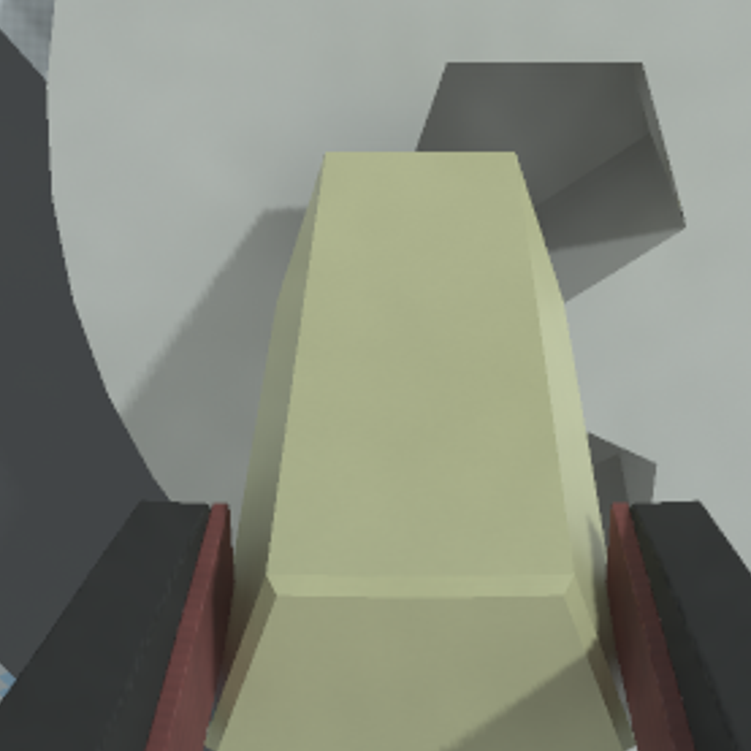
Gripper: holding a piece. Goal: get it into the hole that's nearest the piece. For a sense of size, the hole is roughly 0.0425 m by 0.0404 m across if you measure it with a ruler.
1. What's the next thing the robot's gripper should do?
Swing the piece's rear end 2 deg nearer to the camera, pivoting on its leading end. Shift the piece 0.0171 m to the right and 0.0053 m nearer to the camera. Then guide it straight in.
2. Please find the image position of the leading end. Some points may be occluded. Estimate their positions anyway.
(420, 258)
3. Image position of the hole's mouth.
(540, 184)
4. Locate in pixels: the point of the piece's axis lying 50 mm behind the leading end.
(420, 508)
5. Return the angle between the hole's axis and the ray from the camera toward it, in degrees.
26 deg
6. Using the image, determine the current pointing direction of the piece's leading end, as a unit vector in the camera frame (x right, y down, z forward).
[0.00, -0.40, 0.92]
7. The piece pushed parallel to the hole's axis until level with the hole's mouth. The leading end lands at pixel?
(420, 227)
